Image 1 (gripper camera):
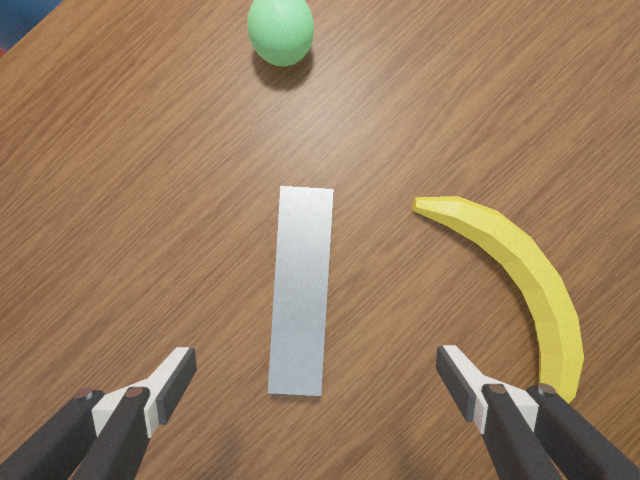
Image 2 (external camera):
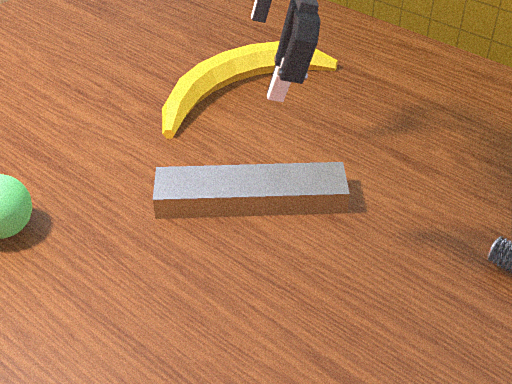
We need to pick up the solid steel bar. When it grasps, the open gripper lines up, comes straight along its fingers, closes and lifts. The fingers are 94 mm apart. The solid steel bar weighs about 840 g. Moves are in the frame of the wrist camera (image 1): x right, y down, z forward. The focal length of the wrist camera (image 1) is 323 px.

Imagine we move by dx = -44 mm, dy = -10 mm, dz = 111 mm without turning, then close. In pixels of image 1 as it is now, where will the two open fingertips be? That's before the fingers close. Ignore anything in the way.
[194, 289] and [322, 288]

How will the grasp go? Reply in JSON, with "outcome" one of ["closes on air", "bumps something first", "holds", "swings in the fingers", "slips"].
{"outcome": "bumps something first"}

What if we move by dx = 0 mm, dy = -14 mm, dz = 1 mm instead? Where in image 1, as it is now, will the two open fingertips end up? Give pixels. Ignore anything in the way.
[197, 322] and [435, 320]

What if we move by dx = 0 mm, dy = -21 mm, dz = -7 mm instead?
[189, 309] and [442, 308]
